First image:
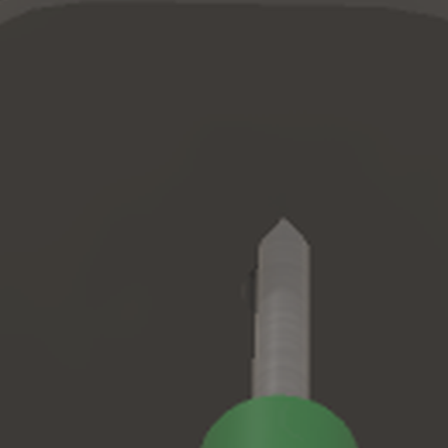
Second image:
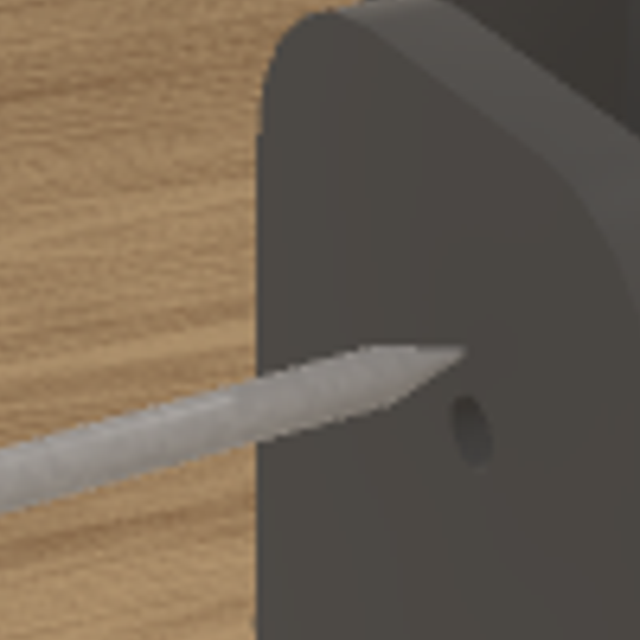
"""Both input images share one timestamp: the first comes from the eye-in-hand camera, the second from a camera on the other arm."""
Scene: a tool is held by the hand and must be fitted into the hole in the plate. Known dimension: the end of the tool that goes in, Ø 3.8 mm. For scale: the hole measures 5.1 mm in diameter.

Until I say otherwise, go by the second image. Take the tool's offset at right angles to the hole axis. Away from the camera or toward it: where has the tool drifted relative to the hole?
Toward it

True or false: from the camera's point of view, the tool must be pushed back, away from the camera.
True

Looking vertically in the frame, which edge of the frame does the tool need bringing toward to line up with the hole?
The bottom edge
